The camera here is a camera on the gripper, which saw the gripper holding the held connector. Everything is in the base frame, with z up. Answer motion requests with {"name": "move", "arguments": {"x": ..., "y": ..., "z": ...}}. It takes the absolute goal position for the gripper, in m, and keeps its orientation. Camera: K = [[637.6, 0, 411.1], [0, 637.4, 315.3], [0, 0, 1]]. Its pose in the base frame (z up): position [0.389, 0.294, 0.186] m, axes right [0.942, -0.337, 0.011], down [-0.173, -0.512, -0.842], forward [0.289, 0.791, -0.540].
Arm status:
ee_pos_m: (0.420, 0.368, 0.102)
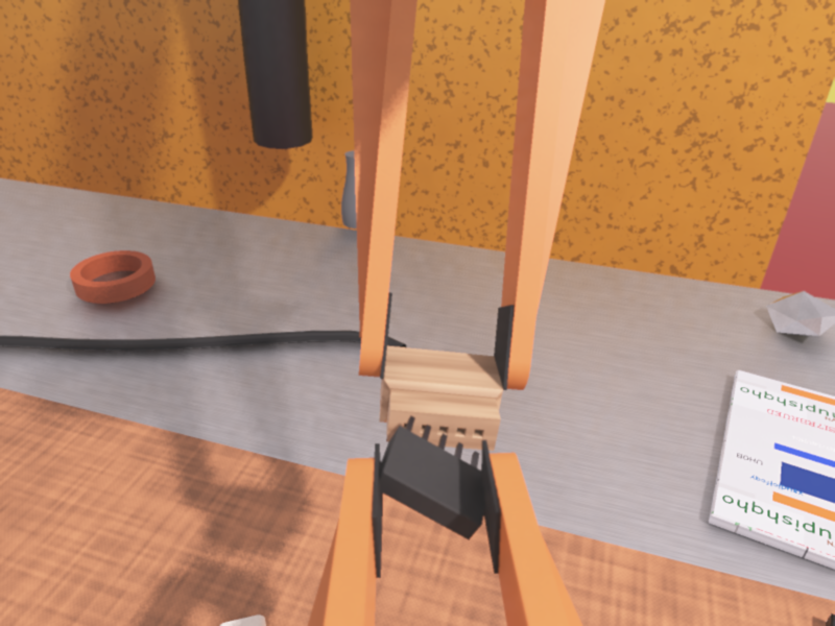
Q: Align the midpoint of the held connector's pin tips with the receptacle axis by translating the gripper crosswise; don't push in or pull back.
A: {"name": "move", "arguments": {"x": 0.420, "y": 0.368, "z": 0.101}}
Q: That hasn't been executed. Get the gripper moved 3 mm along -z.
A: {"name": "move", "arguments": {"x": 0.420, "y": 0.368, "z": 0.099}}
